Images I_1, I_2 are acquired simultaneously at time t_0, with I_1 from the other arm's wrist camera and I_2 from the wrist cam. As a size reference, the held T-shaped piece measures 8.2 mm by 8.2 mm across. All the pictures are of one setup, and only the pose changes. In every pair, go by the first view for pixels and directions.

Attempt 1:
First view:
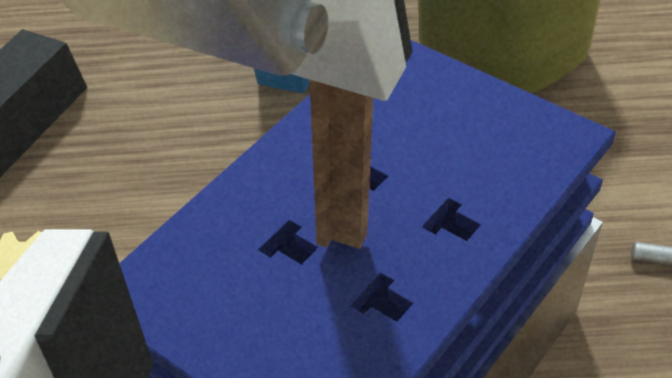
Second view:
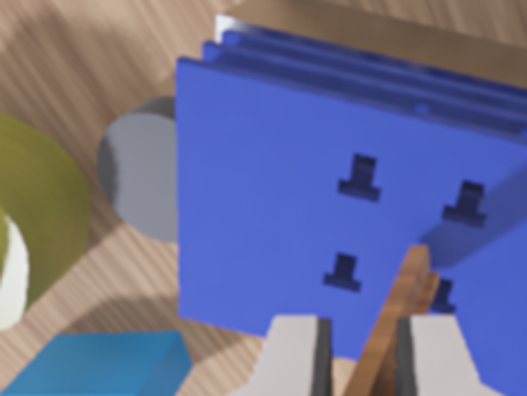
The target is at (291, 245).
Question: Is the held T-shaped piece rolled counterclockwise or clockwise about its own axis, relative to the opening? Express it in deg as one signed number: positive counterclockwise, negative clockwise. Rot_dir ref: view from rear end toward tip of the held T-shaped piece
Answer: 17.1
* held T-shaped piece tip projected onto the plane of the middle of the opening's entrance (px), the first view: (344, 242)
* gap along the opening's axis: 1.9 mm

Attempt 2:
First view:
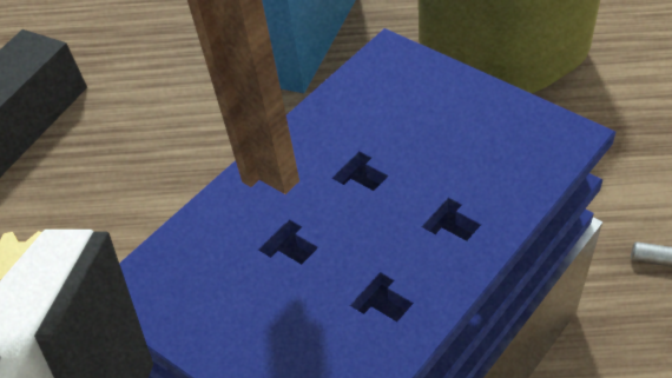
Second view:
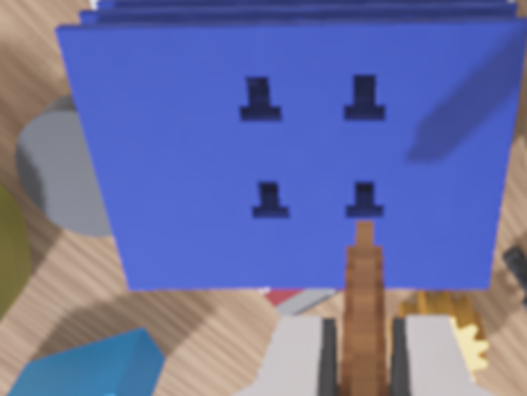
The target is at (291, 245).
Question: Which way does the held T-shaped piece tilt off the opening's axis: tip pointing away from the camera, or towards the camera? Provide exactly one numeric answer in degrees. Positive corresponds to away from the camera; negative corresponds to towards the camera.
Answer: 0.0
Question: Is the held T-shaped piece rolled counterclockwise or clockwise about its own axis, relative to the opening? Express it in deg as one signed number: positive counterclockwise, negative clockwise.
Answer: 0.0
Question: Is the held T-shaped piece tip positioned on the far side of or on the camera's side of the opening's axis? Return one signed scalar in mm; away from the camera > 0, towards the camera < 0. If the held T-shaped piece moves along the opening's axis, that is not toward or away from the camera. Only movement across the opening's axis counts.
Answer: 0.0
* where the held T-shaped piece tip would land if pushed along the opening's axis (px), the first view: (291, 245)
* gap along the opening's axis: 18.5 mm

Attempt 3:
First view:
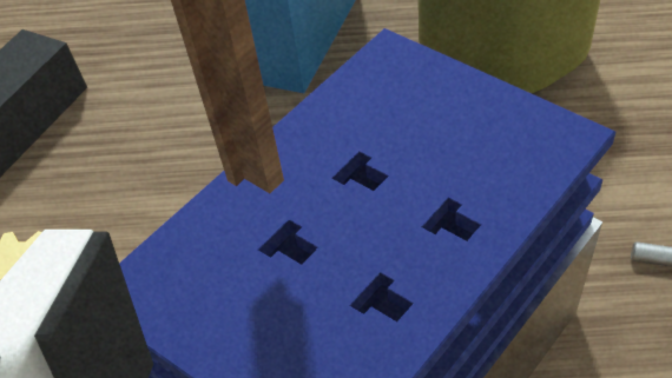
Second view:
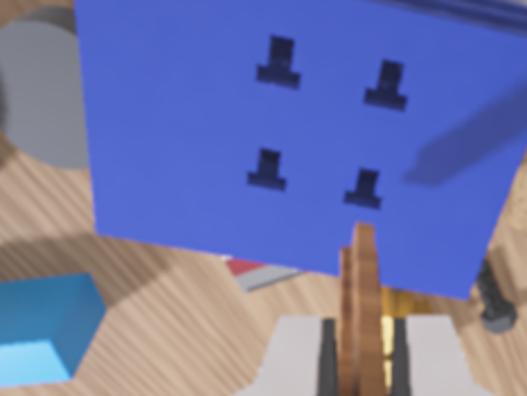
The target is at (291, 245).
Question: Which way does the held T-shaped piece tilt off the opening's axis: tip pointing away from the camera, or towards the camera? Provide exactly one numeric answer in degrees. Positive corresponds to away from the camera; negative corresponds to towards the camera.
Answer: 2.5
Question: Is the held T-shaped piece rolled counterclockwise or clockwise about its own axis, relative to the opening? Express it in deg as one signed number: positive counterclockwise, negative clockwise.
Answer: 0.5
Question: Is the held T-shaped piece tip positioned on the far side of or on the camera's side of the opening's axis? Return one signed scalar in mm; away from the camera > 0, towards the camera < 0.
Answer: 3.4
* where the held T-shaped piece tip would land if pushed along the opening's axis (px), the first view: (275, 235)
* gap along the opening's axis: 16.2 mm

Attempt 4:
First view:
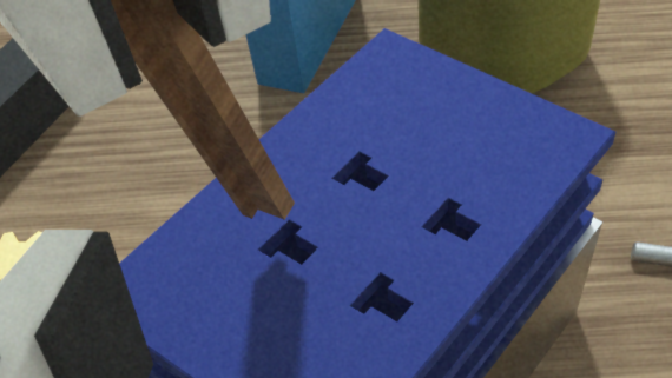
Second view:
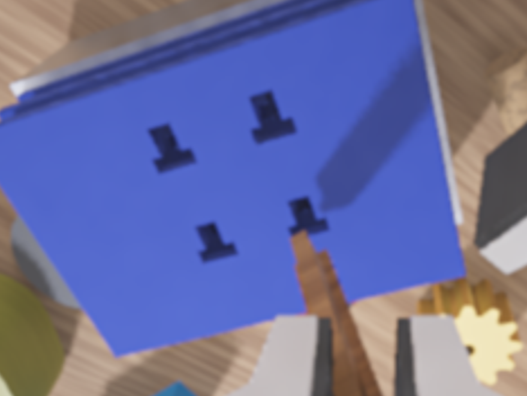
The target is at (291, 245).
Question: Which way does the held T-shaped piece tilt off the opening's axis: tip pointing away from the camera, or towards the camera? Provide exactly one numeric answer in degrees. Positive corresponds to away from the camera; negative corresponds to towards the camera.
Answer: 7.3
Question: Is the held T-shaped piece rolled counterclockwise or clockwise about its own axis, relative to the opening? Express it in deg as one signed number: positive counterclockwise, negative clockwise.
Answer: 8.1
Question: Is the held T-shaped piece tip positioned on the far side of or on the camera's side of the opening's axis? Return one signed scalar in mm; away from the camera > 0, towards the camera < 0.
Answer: 2.3
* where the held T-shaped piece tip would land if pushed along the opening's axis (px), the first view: (281, 238)
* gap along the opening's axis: 9.7 mm

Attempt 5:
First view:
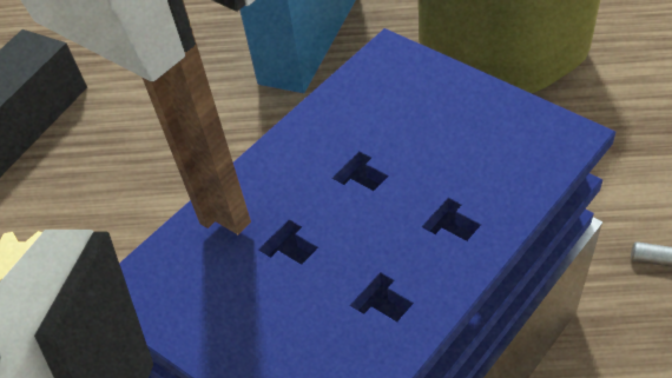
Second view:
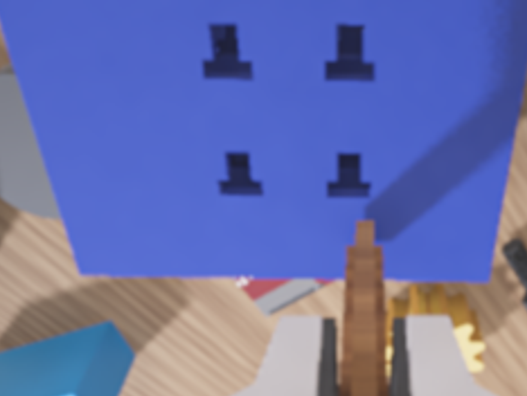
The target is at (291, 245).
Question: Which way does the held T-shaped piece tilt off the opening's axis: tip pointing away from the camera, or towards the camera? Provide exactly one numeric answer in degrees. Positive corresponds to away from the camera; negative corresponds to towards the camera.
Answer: 0.0
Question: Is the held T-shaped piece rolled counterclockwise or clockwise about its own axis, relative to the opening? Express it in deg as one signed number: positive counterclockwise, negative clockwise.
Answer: 1.2
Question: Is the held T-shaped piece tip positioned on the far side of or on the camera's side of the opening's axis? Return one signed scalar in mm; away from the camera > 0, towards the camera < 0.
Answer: 8.3
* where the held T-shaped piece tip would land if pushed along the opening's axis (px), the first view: (232, 228)
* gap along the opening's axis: 2.2 mm

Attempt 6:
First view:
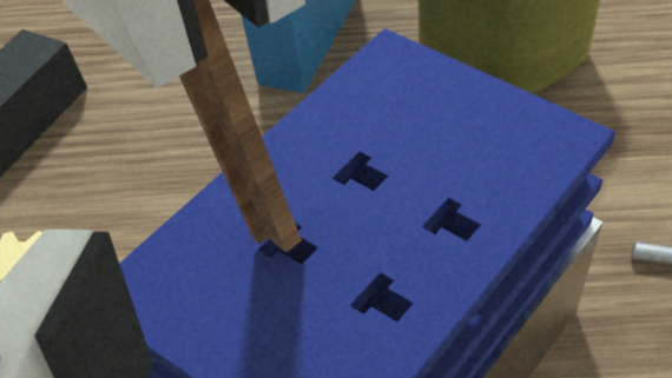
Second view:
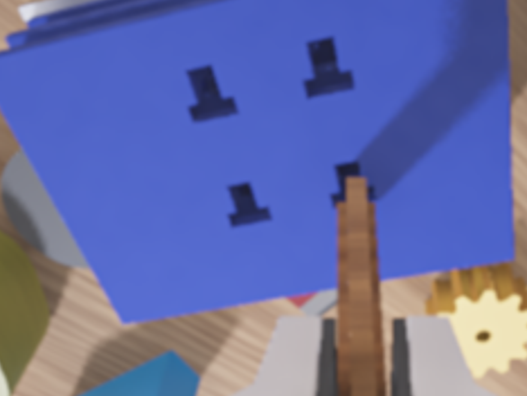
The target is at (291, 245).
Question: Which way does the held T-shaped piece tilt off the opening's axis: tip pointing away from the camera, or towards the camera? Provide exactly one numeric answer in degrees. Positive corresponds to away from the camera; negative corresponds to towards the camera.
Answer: -8.1
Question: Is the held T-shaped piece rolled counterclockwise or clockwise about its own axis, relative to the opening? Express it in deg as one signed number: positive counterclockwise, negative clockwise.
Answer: -10.8
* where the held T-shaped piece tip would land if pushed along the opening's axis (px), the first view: (283, 245)
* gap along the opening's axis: 2.1 mm
